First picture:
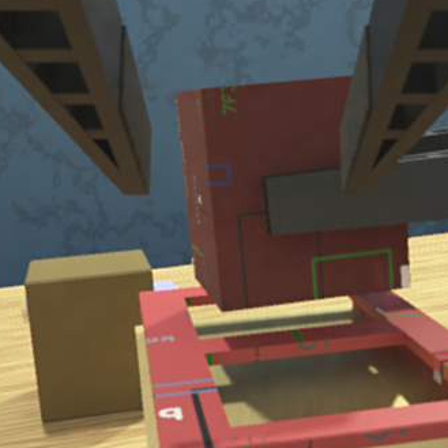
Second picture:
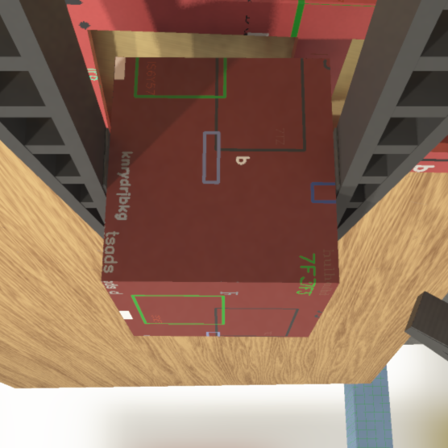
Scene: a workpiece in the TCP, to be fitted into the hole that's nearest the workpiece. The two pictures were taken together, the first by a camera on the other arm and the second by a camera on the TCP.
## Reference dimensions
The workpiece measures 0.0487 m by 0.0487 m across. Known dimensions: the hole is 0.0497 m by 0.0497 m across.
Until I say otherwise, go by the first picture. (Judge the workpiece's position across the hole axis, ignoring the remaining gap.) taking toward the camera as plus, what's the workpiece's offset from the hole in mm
+7 mm

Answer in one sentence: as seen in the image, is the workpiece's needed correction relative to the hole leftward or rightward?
Its needed correction is leftward.

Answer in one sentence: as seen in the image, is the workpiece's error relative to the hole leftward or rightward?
Its error is rightward.
